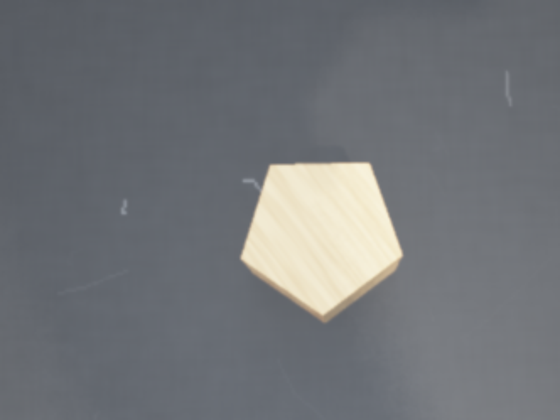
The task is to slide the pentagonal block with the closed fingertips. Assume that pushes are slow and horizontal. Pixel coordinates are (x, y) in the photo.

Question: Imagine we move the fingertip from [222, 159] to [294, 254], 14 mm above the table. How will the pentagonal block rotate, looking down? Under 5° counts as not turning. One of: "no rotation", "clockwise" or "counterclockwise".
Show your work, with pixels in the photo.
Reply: In the photo, it goes mostly down.
The center of mass is at [322, 240].
The push's line passes left of the center of mass.
Pushing down, left of the center of mass, turns it counterclockwise.
Answer: counterclockwise
